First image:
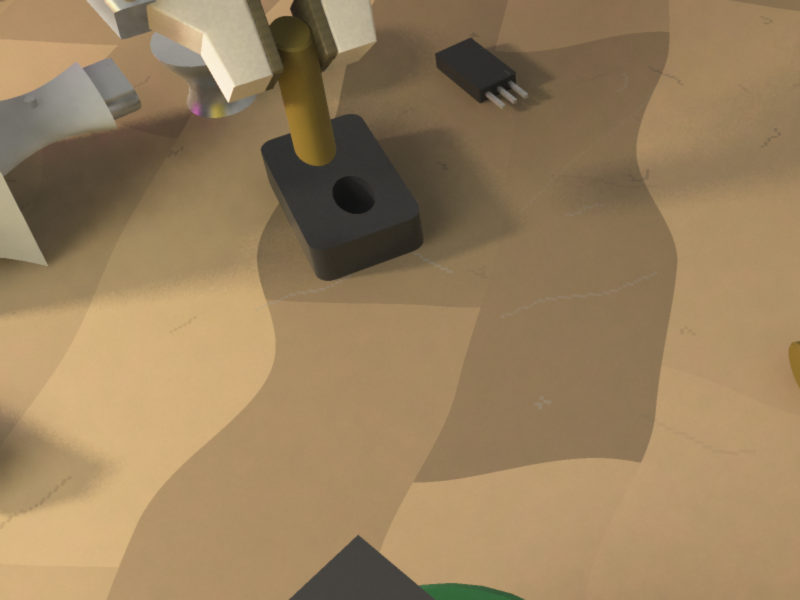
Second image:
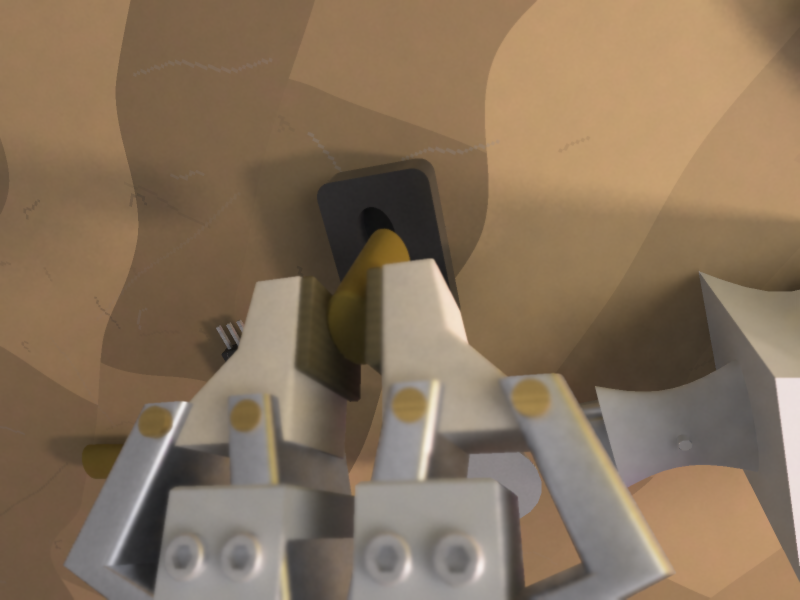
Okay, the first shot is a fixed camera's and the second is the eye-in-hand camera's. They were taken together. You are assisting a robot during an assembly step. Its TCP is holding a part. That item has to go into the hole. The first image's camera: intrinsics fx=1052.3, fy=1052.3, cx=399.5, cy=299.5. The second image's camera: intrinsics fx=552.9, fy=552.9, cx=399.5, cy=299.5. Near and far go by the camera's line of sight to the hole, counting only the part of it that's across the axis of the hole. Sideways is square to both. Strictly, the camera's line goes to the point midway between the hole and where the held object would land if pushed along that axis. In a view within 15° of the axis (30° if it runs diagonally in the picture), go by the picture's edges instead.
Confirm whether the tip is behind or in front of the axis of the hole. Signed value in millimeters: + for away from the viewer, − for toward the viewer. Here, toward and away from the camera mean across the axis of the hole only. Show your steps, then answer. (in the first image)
The first image: tip at (315, 149), hole at (353, 194)
The second image: tip at (389, 258), hole at (376, 236)
Let g be the gap along the axis, d the offset away from the first image's camera, and s the offset to the right in the first image
s ≈ -6.2 mm
In the first image it looks 11.1 mm out along the axis: 0.76 g + 0.65 d + 0.01 s = 11.1
In the second image it looks 4.7 mm across the axis (right is positive): 0.52 d - 0.86 s = 4.7
Solving: g = 15.7 mm, d = -1.2 mm
Final answer: -1.2

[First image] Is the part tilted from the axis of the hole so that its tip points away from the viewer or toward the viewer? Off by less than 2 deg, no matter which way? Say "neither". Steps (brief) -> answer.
If it were straight, the part would be seen about 52° from end-on
It's seen about 52° from end-on
Its tail end leans 52 - 52 = 0°
Final answer: neither

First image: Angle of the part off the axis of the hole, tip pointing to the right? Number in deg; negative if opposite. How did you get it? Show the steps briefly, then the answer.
Tip at (315, 149)
20 mm back along its center line: (298, 71)
If it were straight, that would be at (298, 71)
The difference has a component of 0.0 px to the left
At about 4.99 px/mm, that's 0.0 / 4.99 = 0.0 mm
Its tail end leans asin(0.0 / 20) = 0° that way
Final answer: 0

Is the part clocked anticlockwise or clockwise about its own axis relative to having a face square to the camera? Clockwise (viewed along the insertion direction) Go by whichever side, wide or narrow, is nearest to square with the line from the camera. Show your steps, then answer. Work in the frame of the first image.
Across its tip, its midline runs from (299, 154) to (331, 143)
Square to the camera, that would run from (298, 152) to (332, 145)
So it's rolled about 11° anticlockwise
Final answer: Anticlockwise
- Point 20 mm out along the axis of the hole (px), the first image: (340, 124)
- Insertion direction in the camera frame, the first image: [0.11, 0.68, 0.73]
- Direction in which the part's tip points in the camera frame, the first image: [0.11, 0.68, 0.73]
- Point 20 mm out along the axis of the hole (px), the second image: (354, 271)
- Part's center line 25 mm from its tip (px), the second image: (359, 318)
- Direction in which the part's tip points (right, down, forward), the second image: [0.18, -0.45, 0.87]
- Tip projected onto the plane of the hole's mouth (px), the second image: (402, 232)
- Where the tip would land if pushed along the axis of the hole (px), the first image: (327, 203)

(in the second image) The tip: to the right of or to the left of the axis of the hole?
Right

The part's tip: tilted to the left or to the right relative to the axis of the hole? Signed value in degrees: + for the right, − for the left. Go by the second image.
0
